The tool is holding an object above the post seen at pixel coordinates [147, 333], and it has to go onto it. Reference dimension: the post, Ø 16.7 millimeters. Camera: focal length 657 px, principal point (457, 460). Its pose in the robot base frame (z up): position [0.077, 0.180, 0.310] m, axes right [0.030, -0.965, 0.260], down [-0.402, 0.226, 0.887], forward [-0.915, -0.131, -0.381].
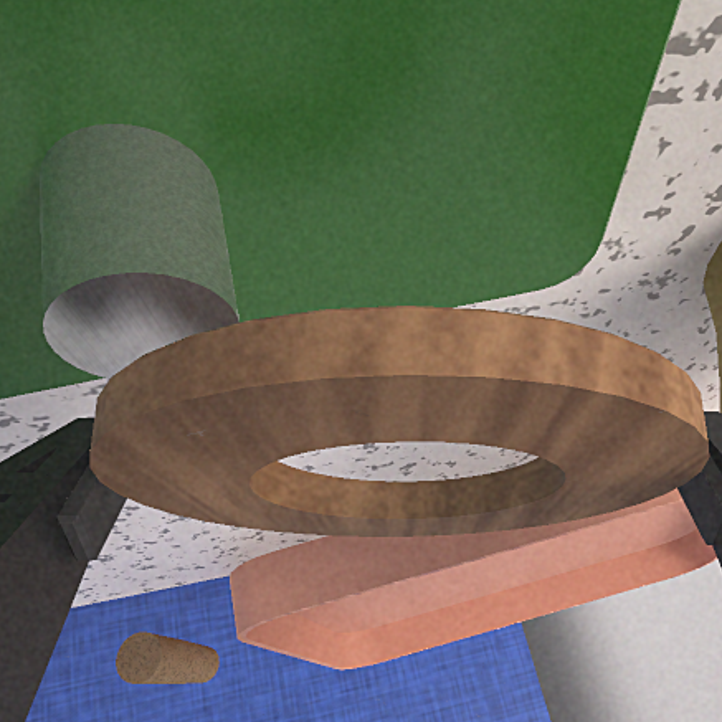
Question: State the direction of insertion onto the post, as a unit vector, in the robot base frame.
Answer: [0.00, 0.00, -1.00]
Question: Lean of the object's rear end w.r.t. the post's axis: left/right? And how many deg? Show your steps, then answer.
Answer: Leading end at (409, 443)
10 mm back along its center line: (411, 551)
If it were straight, that would be at (436, 544)
The difference has a component of 22.8 px left
At about 11.24 px/mm, that's 22.8 / 11.24 = 2.0 mm
Its rear end leans asin(2.0 / 10) = 12° that way, so its leading end points right
=> 12° left
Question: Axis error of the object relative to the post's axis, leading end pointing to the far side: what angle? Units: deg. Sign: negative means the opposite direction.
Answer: -9
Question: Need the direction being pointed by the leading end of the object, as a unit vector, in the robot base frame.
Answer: [0.13, -0.22, -0.97]
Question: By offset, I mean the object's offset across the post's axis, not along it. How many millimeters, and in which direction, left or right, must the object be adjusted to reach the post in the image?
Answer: 21.6 mm, left
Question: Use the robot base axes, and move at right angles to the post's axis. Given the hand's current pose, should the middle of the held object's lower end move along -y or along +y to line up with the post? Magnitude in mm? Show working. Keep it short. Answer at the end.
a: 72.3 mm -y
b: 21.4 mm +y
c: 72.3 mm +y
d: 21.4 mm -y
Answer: Move right ≈ -21.6 mm, along [-0.12, -0.99, 0.00]
Move to the far side ≈ -0.2 mm, along [-0.99, 0.12, 0.00]
y: -21.6 × -0.99 + -0.2 × 0.12 = 21.4 mm
=> b
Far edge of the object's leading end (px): (392, 503)
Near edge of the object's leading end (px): (449, 304)
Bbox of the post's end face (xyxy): [43, 273, 239, 382]
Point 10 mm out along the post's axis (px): (156, 426)
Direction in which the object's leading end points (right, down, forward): [-0.03, -0.96, 0.28]
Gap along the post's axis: 15.8 mm
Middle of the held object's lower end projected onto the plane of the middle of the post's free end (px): (373, 307)
